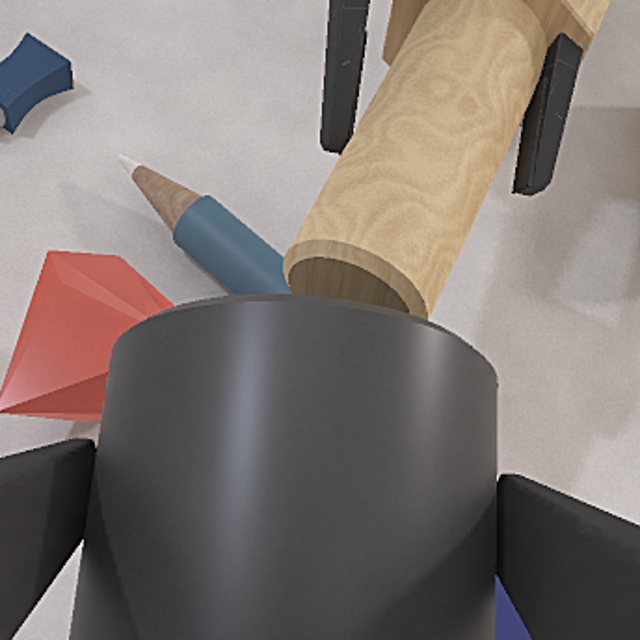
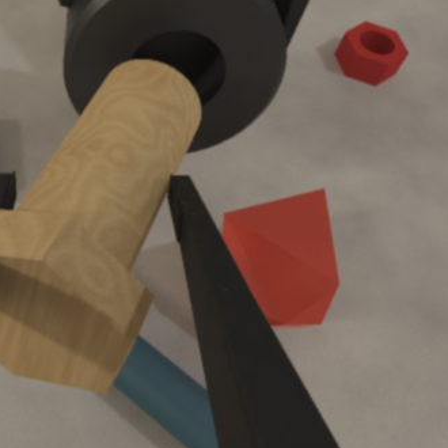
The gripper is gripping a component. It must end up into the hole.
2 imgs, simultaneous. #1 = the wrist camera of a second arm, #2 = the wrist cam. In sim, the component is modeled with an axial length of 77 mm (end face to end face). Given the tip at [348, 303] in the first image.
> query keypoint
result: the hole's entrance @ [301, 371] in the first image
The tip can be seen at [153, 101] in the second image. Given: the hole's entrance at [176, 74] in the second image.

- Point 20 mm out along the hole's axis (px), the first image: [310, 264]
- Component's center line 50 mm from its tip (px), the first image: [451, 103]
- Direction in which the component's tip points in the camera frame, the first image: [-0.43, 0.85, -0.32]
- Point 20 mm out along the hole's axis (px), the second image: [182, 117]
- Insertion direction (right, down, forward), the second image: [0.01, -0.71, 0.71]
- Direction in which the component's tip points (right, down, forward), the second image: [0.38, -0.66, 0.65]
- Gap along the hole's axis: 14 mm
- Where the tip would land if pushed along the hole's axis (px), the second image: [150, 72]
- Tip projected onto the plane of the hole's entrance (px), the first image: [344, 377]
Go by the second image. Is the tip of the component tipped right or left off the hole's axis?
Right
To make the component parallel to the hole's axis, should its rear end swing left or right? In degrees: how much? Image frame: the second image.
Right, 21°
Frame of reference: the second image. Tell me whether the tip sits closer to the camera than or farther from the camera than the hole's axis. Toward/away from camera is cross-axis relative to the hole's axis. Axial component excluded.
Closer
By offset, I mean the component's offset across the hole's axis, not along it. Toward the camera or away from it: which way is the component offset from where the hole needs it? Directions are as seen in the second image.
Toward
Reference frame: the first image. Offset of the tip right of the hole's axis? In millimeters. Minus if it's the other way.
+7
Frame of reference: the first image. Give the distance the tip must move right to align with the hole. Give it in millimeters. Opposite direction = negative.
-7
